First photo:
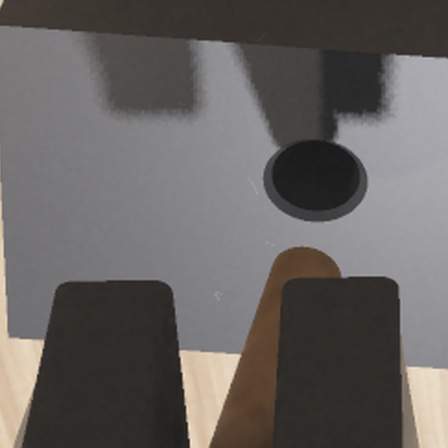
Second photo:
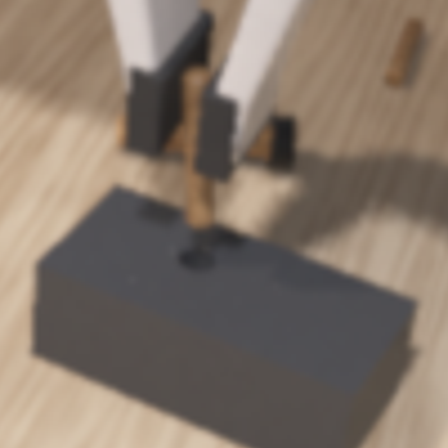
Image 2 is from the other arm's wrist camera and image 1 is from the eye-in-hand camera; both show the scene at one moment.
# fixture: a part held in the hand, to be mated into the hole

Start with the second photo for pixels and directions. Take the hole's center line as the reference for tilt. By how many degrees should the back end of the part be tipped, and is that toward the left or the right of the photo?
6.3°, toward the right.
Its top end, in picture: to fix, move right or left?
right
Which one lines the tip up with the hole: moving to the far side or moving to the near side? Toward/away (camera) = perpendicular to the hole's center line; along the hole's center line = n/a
far side
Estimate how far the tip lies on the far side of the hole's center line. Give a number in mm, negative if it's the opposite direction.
-1.1
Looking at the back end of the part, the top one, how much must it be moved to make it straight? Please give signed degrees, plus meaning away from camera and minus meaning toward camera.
-5.6°
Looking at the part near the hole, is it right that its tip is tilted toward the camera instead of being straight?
Yes
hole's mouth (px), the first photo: x=315, y=181
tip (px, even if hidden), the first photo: x=307, y=271
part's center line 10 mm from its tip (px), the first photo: x=281, y=356
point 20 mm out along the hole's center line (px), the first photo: x=299, y=353
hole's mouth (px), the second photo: x=198, y=257
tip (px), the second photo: x=200, y=221
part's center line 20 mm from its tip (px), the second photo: x=199, y=131
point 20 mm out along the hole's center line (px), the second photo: x=207, y=177
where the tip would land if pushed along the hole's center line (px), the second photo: x=195, y=260
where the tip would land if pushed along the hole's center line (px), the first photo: x=315, y=191
